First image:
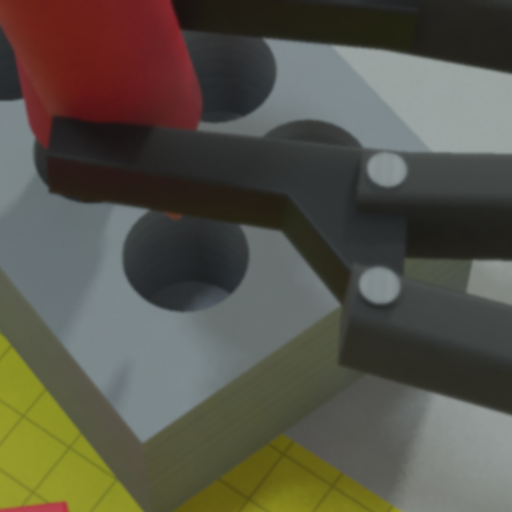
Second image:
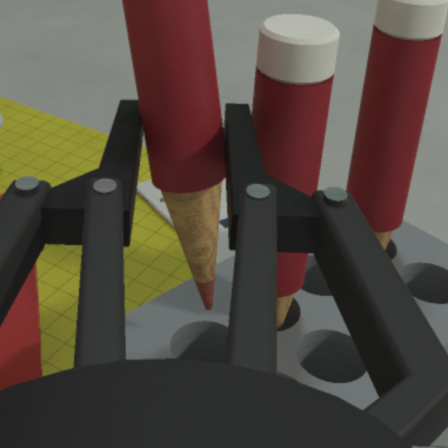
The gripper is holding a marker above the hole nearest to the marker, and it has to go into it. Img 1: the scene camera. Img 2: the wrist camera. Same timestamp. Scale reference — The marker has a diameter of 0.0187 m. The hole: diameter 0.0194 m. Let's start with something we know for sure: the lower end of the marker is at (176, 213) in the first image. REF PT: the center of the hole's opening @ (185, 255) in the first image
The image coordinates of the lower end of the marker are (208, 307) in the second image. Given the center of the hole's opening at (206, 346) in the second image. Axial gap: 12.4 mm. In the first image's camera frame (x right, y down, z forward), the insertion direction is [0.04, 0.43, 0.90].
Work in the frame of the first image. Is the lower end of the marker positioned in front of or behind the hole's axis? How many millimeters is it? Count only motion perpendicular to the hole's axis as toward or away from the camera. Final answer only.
0.2 mm behind

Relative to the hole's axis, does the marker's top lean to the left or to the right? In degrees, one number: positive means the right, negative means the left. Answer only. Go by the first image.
-7

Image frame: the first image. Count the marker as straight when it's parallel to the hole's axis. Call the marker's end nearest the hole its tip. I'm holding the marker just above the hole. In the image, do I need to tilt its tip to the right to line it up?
No

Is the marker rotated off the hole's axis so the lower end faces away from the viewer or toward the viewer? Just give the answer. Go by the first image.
away

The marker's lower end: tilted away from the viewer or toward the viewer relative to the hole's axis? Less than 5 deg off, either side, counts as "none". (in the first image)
away
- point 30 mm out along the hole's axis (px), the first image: (178, 150)
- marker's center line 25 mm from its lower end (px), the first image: (147, 149)
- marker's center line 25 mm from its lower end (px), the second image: (196, 224)
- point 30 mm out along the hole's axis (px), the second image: (212, 255)
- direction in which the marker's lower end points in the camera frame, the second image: [0.13, 0.92, 0.37]
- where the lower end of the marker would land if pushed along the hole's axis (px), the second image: (206, 343)
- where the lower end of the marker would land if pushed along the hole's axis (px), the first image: (179, 254)
